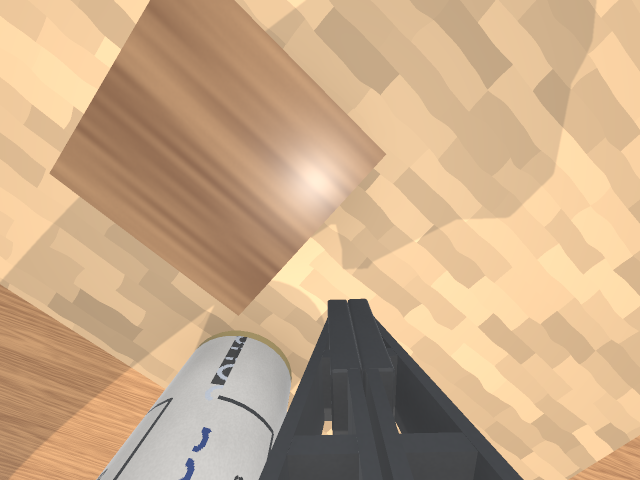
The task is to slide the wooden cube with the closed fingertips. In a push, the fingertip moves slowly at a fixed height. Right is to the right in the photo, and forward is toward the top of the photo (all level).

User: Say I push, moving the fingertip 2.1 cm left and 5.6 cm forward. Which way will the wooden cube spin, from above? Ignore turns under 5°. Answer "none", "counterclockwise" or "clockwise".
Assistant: counterclockwise

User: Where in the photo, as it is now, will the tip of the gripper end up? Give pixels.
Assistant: (285, 165)

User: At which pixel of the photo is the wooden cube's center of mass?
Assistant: (251, 171)

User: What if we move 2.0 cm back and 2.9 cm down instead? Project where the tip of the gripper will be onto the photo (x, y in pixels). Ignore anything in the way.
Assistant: (340, 323)

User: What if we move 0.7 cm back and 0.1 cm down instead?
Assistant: (346, 339)

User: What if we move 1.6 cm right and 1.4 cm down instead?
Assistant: (380, 304)
